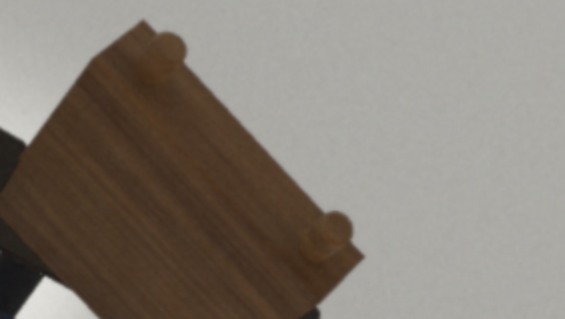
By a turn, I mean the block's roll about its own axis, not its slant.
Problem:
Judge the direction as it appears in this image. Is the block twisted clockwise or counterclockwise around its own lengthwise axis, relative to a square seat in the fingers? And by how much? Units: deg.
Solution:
clockwise, 19°

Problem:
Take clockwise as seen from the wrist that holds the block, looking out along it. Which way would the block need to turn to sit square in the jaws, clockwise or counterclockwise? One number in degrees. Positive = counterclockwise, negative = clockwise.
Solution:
-19

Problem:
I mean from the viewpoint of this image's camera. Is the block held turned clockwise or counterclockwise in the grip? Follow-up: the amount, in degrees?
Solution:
clockwise, 19°
